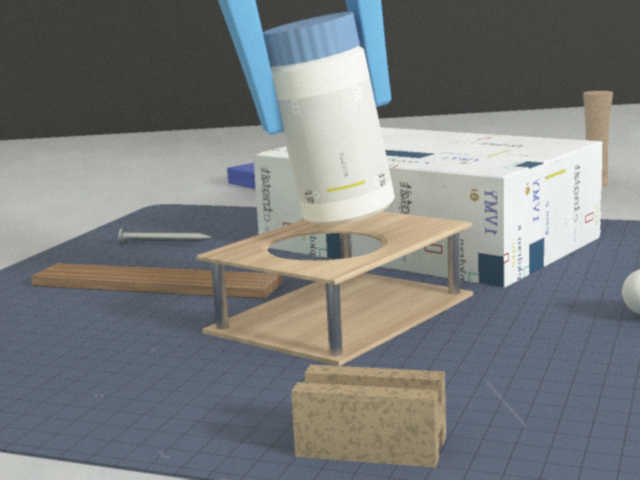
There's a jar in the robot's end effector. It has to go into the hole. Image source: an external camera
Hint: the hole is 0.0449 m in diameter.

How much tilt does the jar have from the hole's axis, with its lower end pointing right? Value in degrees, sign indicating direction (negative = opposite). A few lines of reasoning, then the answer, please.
Lower end at (349,210)
50 mm back along its center line: (321,85)
If it were straight, that would be at (343,81)
The difference has a component of 22.8 px left
At about 2.66 px/mm, that's 22.8 / 2.66 = 8.6 mm
Its top leans asin(8.6 / 50) = 10° that way, so its lower end points right
Answer: +10

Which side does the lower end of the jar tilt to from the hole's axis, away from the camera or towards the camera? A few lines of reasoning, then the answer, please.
If it were straight, the jar would be seen about 77° from end-on
It's seen about 75° from end-on
Its top leans 77 - 75 = 2° towards the camera, so its lower end points away from the camera
Answer: away

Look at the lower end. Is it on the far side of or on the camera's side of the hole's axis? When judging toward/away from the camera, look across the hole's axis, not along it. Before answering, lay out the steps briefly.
Lower end at (349,210), hole at (324,243)
Gap along the axis ≈ 11.1 mm
Pushed straight in, it lands at (350,238)
Its miss has a component of 3.9 px away from the camera
Scale that way ≈ 0.65 px/mm
Offset = 3.9 / 0.65 = 6.0 mm
Answer: far side

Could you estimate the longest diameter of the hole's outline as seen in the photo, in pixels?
116 px

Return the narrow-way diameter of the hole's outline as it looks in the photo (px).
29 px

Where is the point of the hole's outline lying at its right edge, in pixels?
(382,240)

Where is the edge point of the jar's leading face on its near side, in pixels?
(350,221)

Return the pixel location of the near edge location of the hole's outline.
(324,258)

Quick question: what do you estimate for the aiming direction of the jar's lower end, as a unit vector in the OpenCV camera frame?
[0.22, 0.93, 0.28]

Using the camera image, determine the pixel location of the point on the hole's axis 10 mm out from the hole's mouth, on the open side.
(323,218)

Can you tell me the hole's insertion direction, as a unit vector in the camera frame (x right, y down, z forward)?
[0.05, 0.97, 0.25]
